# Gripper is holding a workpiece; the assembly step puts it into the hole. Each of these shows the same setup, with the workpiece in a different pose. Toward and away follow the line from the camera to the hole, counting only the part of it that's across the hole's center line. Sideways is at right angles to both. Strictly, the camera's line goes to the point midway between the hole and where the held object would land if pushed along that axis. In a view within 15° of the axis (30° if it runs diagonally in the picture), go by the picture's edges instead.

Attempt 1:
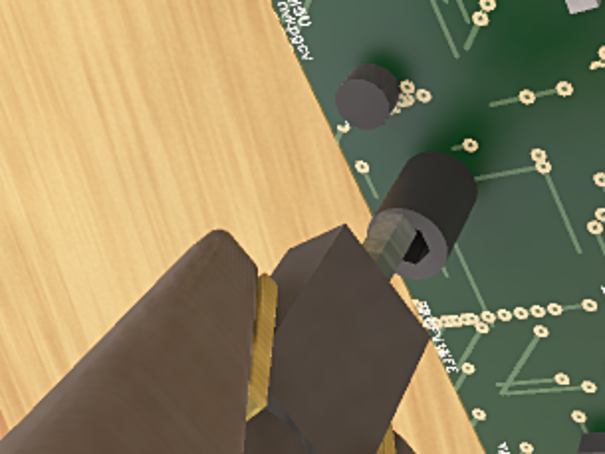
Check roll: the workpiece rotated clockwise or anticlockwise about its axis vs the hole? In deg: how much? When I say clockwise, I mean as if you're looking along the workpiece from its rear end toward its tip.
Anticlockwise, 13°
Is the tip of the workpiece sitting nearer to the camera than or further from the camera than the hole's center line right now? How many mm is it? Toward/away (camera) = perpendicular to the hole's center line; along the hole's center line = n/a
Nearer, 3 mm
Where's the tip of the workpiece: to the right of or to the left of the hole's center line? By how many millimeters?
Left, 2 mm
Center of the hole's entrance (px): [406, 244]
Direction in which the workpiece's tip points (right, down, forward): [0.39, -0.42, 0.82]

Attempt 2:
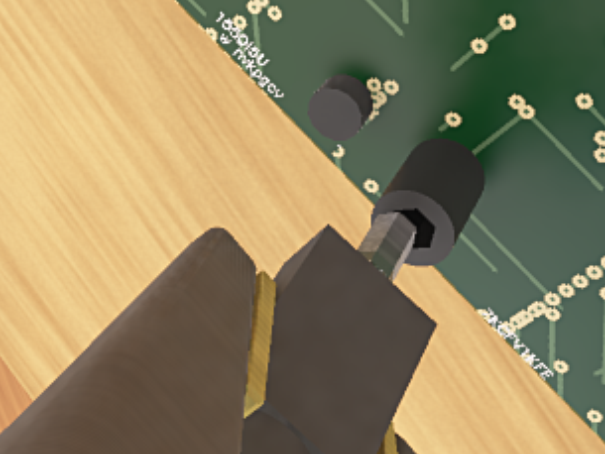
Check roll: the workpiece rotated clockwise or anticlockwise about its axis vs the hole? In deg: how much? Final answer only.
Anticlockwise, 2°
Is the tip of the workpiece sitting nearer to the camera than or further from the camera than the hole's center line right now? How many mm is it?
Further, 1 mm
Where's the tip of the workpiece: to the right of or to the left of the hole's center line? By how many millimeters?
Left, 1 mm
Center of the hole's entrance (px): [412, 228]
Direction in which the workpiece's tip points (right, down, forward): [0.39, -0.42, 0.82]

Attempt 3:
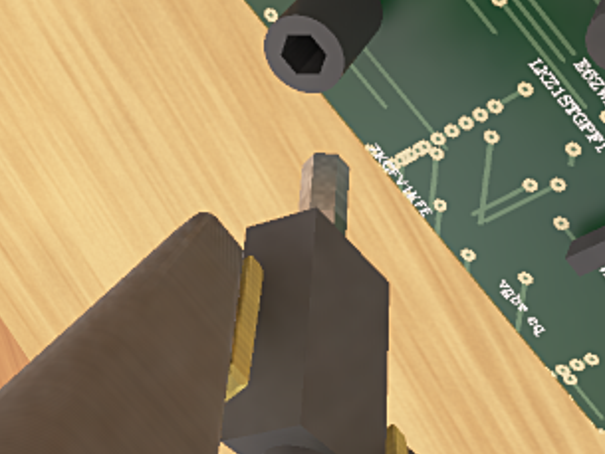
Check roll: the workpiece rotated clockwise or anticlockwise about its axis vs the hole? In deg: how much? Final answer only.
Clockwise, 17°
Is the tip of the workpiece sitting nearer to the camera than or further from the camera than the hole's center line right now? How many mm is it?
Further, 5 mm
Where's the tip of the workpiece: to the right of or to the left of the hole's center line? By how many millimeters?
Right, 9 mm
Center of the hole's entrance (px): [303, 54]
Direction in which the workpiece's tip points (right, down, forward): [0.07, -0.72, 0.69]

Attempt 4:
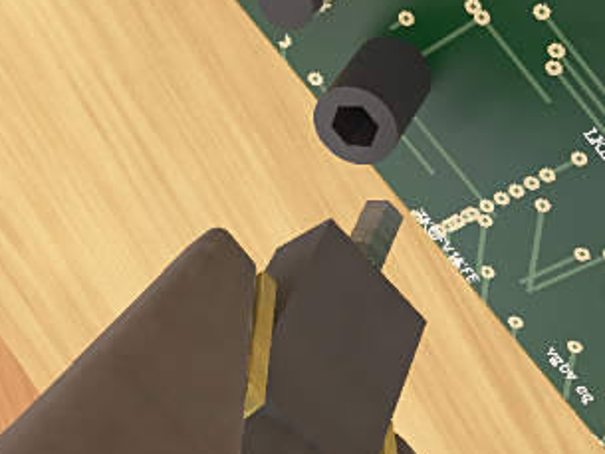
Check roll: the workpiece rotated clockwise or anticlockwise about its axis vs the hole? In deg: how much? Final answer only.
0°
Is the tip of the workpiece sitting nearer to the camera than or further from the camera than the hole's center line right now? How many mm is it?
Further, 8 mm
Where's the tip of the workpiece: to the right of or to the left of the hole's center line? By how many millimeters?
Right, 8 mm
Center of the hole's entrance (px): [354, 126]
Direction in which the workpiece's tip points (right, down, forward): [0.33, -0.48, 0.81]

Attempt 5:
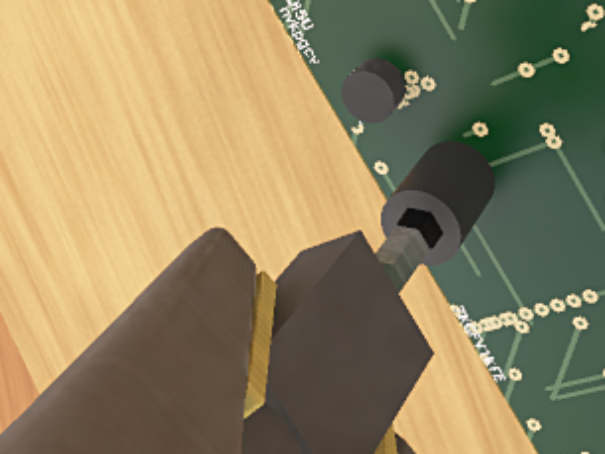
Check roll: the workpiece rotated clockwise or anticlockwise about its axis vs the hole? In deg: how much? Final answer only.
0°
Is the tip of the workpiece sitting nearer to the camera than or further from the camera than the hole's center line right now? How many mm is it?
0 mm
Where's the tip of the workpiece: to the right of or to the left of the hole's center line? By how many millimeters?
0 mm
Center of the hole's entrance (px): [420, 228]
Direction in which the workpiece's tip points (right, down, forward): [0.45, -0.36, 0.82]

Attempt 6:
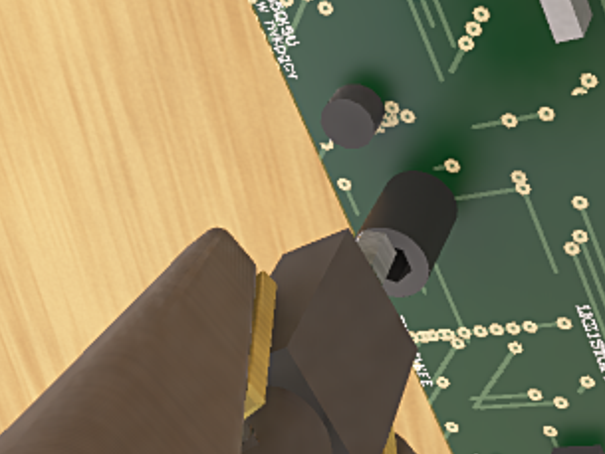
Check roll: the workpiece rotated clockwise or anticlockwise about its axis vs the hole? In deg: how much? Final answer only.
Anticlockwise, 9°
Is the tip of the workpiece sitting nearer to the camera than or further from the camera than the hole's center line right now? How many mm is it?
Nearer, 3 mm
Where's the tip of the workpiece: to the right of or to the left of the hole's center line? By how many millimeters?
Left, 2 mm
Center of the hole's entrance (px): [388, 262]
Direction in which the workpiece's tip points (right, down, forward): [0.27, -0.30, 0.91]

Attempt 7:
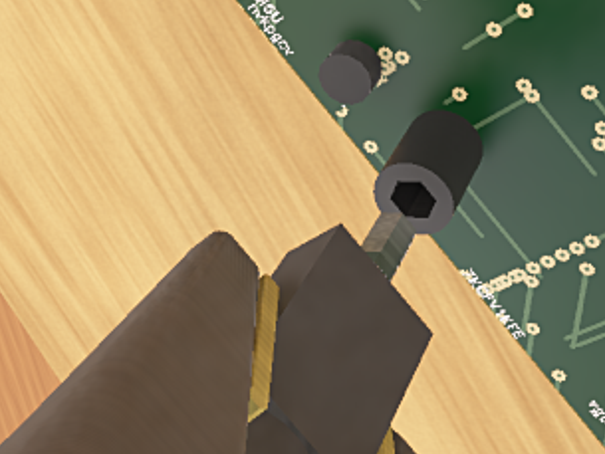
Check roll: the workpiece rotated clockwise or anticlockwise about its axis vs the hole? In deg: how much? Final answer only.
0°
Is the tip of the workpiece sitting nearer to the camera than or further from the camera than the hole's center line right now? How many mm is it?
0 mm
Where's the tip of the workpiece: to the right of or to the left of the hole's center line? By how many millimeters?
0 mm
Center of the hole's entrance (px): [413, 199]
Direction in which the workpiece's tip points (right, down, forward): [0.39, -0.42, 0.82]

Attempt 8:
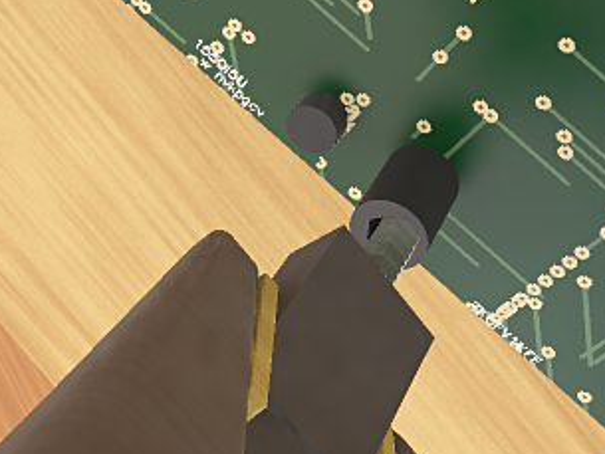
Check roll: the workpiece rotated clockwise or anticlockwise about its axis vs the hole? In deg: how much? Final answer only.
Clockwise, 12°
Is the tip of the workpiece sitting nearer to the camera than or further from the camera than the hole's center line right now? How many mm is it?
Nearer, 5 mm
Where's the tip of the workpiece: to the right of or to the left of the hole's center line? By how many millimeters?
Right, 1 mm
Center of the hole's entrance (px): [388, 235]
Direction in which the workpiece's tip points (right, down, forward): [0.41, -0.41, 0.82]
